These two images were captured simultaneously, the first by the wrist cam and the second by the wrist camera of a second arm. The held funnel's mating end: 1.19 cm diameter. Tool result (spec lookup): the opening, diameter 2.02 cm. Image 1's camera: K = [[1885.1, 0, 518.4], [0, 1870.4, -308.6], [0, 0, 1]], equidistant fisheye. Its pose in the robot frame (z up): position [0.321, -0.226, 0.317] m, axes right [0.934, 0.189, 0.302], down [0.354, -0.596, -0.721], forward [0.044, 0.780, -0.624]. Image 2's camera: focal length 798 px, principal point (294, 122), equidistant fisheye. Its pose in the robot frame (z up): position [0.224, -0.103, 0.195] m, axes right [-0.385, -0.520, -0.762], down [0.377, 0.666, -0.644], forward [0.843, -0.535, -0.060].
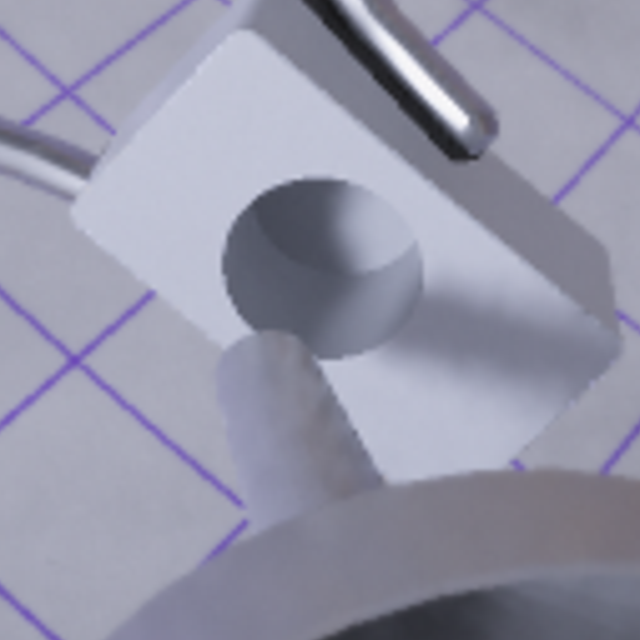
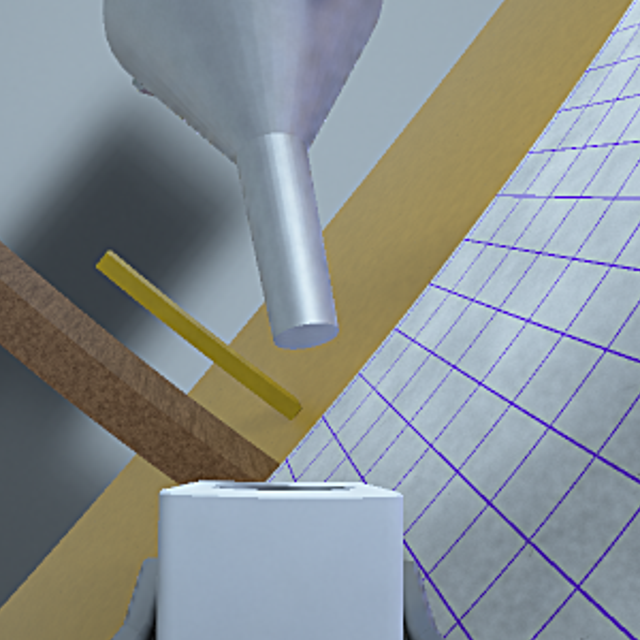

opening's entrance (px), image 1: (322, 270)
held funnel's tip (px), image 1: (266, 377)
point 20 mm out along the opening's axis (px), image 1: (303, 355)
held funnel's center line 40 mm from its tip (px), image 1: (366, 623)
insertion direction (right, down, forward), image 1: [-0.01, -0.09, 1.00]
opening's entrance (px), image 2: (283, 488)
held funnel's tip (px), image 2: (306, 336)
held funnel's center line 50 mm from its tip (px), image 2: (256, 73)
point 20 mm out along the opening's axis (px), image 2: (284, 350)
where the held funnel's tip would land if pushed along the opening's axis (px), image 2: (305, 488)
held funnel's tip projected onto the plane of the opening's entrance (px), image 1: (291, 282)

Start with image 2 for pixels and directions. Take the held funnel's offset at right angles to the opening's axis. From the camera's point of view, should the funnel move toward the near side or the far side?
Toward the far side.

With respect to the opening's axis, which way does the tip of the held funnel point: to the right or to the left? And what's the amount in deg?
right, 10.2°

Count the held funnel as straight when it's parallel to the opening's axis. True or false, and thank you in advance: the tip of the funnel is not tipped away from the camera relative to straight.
True
